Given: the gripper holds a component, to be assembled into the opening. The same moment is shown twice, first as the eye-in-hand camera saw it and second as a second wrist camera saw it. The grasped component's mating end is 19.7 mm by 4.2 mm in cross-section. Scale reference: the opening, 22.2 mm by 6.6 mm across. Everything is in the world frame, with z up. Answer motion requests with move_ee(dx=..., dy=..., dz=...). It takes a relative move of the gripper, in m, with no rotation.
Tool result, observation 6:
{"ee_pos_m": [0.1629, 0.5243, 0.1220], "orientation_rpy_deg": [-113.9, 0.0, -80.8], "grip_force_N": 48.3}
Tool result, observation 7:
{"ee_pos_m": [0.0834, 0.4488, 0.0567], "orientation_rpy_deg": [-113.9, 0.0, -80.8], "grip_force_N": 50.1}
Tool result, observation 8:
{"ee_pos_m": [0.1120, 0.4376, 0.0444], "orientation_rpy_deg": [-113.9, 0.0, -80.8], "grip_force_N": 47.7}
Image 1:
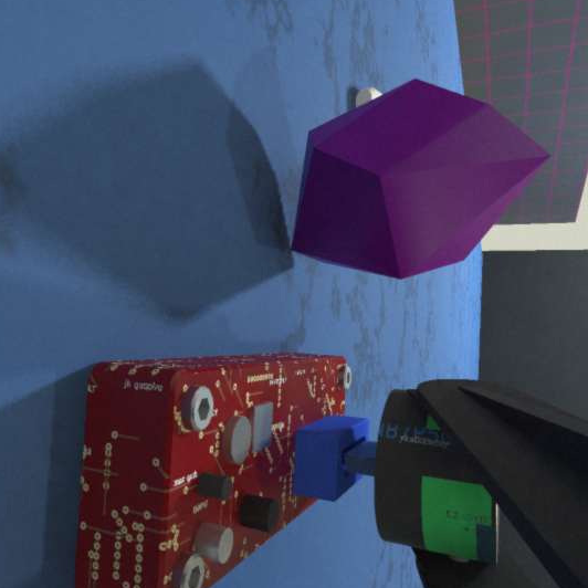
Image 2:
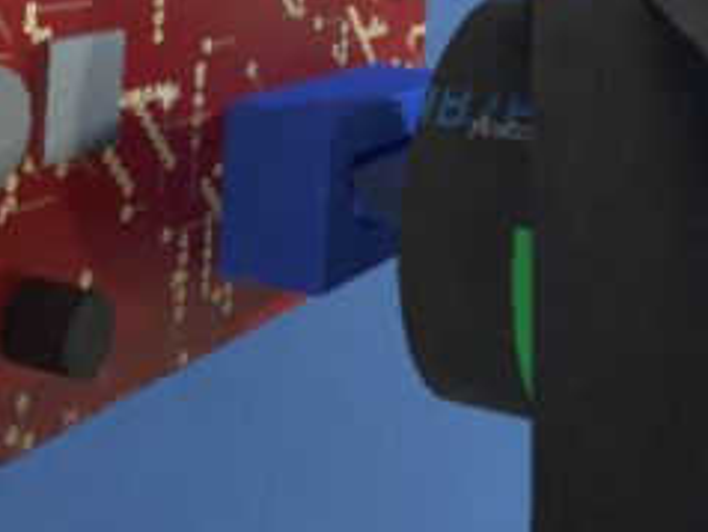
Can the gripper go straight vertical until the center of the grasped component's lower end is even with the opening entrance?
move_ee(dx=0.0000, dy=0.0000, dz=-0.0009)

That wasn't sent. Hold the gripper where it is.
move_ee(dx=0.0000, dy=0.0000, dz=0.0000)
